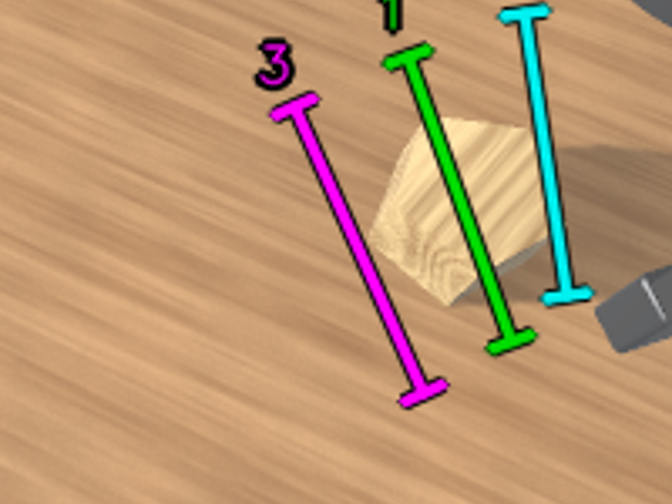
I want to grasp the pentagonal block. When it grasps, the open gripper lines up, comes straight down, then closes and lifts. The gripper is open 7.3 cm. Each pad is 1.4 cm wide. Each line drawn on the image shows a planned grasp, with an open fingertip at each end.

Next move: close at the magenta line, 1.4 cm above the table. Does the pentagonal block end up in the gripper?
No.
